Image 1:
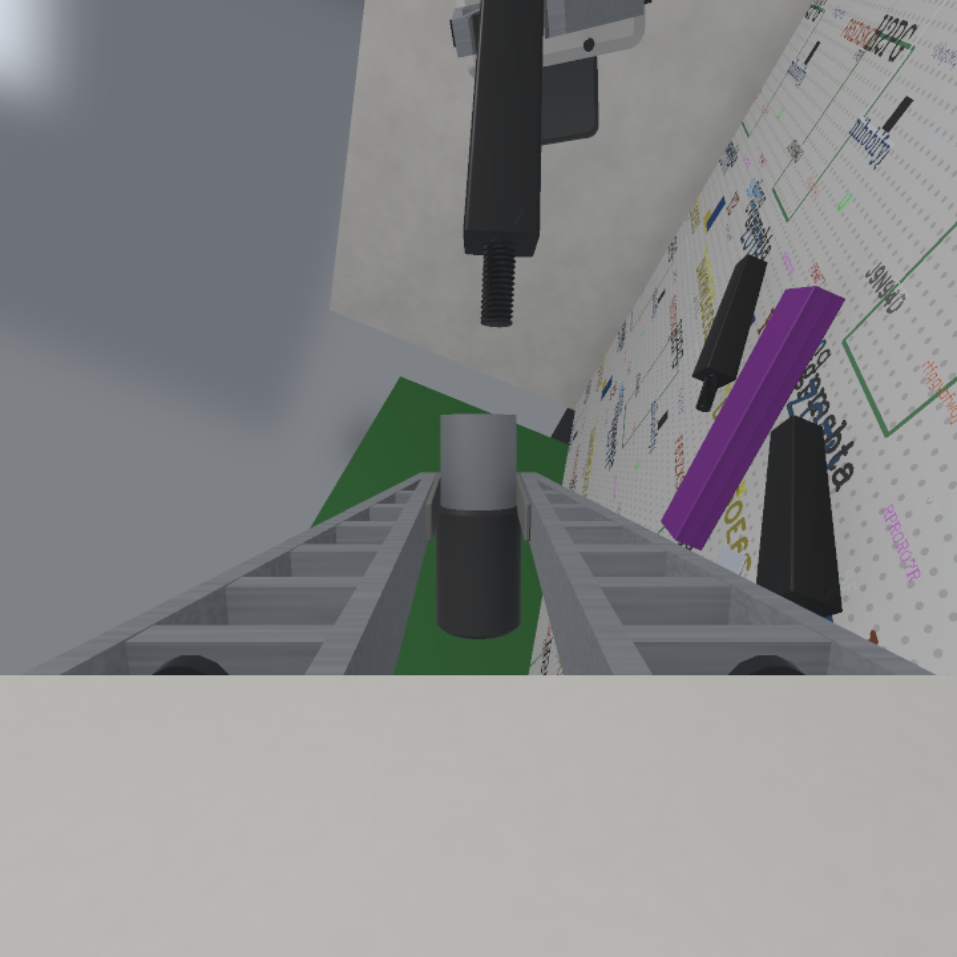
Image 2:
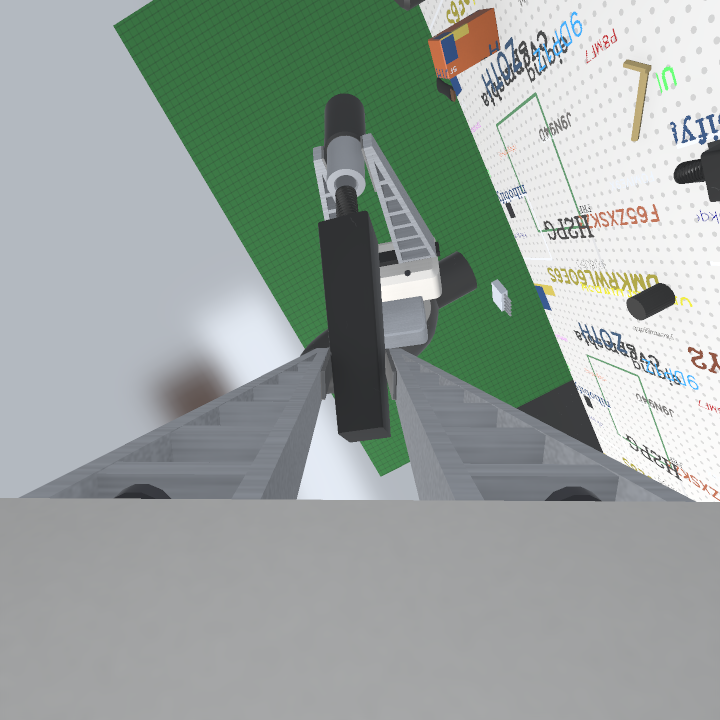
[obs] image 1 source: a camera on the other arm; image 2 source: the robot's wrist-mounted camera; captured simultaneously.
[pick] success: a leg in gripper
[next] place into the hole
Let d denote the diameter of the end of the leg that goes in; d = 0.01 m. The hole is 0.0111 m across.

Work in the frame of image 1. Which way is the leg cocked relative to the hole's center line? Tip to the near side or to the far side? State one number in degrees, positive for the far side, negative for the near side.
0
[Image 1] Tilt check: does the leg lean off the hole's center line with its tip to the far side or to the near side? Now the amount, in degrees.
0 degrees
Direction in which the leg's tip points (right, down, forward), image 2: [-0.07, -0.91, 0.41]
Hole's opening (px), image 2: (346, 184)
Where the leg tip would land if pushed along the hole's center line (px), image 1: (496, 417)
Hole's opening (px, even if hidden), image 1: (478, 415)
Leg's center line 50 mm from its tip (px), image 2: (353, 286)
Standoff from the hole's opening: 28 mm
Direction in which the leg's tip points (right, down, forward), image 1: [-0.05, 0.99, 0.09]
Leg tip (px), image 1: (496, 324)
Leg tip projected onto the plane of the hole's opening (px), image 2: (344, 150)
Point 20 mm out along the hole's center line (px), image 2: (346, 214)
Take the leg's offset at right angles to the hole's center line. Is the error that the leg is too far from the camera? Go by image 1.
Yes
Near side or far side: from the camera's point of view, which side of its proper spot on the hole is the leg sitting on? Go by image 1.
Far side
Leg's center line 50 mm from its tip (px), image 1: (504, 148)
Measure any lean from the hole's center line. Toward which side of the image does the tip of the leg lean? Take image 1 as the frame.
Left
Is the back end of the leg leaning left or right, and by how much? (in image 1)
Right, 3°
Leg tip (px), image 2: (345, 193)
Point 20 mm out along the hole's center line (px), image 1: (478, 338)
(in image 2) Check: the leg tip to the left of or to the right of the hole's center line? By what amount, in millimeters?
0 mm
